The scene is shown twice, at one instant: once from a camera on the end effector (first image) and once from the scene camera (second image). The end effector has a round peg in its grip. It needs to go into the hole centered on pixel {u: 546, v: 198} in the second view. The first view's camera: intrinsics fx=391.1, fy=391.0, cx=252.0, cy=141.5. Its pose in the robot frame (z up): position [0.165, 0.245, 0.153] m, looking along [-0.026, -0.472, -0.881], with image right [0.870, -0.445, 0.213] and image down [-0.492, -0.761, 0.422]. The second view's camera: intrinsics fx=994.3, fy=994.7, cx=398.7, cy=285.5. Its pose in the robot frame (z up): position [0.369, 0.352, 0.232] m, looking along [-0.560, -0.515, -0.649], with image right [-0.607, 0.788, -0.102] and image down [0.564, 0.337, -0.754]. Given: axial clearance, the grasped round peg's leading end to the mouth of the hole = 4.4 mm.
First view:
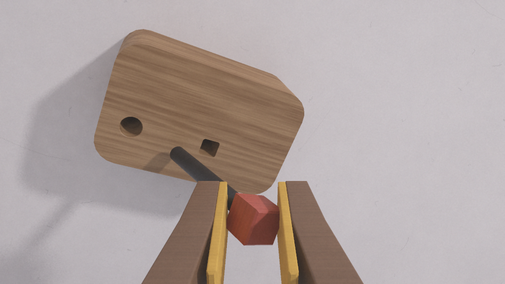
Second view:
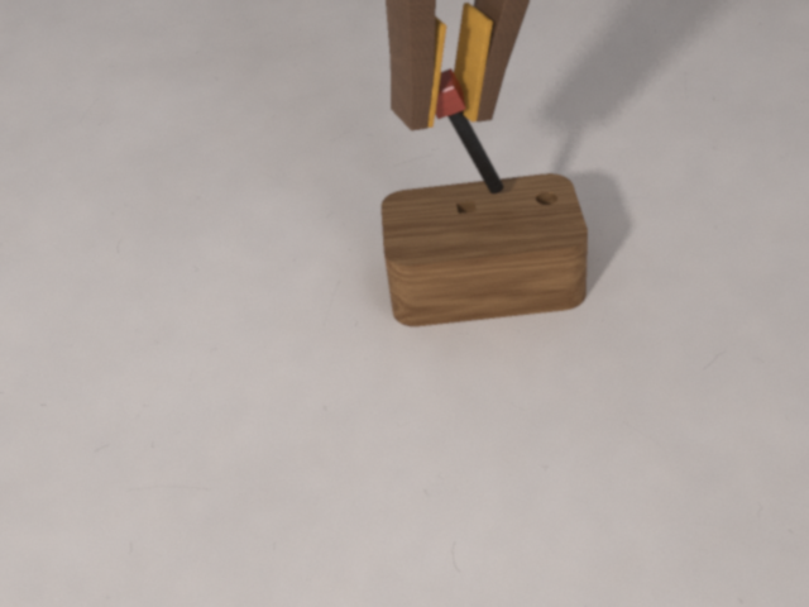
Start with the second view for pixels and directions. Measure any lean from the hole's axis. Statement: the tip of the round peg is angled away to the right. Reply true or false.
true
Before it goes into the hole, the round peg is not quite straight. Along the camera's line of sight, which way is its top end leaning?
Toward the camera
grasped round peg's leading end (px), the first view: (177, 153)
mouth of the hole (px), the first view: (131, 127)
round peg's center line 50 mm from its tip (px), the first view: (261, 225)
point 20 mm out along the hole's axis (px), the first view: (126, 154)
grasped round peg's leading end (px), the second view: (496, 188)
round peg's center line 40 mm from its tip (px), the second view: (452, 108)
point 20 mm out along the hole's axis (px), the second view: (546, 149)
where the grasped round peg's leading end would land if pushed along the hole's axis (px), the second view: (496, 198)
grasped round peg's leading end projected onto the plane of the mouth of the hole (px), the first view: (176, 148)
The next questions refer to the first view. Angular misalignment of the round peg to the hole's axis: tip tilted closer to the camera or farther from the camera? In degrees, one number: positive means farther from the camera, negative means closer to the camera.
+5
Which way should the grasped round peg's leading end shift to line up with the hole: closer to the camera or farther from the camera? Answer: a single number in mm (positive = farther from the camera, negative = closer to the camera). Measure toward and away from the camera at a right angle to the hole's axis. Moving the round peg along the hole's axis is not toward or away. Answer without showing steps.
-8
